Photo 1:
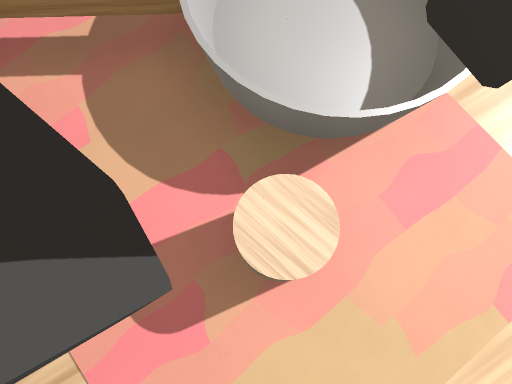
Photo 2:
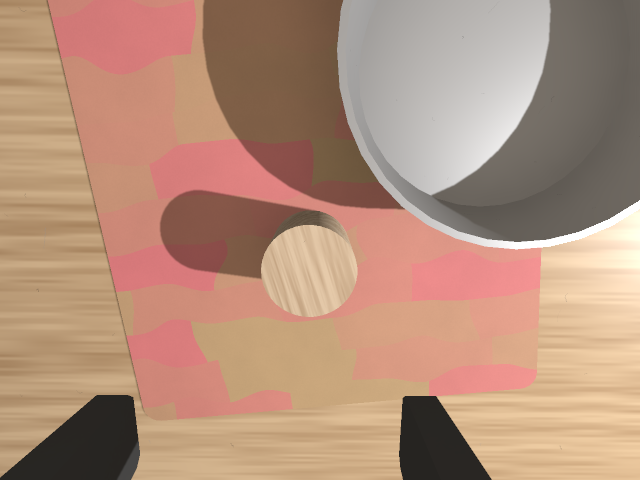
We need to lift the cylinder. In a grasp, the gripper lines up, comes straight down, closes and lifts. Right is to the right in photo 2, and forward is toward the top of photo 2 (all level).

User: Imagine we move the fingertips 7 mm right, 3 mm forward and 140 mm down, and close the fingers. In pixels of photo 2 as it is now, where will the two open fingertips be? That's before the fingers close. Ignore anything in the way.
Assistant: (262, 248) and (360, 248)

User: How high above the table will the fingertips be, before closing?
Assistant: 9 mm

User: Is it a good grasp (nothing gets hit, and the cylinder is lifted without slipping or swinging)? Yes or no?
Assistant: Yes

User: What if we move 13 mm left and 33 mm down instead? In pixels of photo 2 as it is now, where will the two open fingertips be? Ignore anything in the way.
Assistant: (143, 346) and (333, 347)

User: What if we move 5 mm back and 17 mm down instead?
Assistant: (169, 398) and (385, 399)

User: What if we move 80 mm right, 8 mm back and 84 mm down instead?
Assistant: (414, 303) and (543, 304)

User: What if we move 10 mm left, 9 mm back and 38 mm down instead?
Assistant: (166, 366) and (343, 366)
